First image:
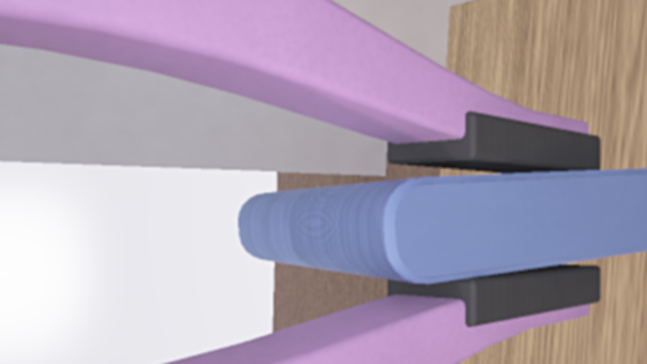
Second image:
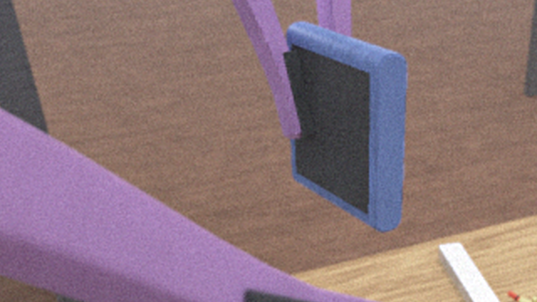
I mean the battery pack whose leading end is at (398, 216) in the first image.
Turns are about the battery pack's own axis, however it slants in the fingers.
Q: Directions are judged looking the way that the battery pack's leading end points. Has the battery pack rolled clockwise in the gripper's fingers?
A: No
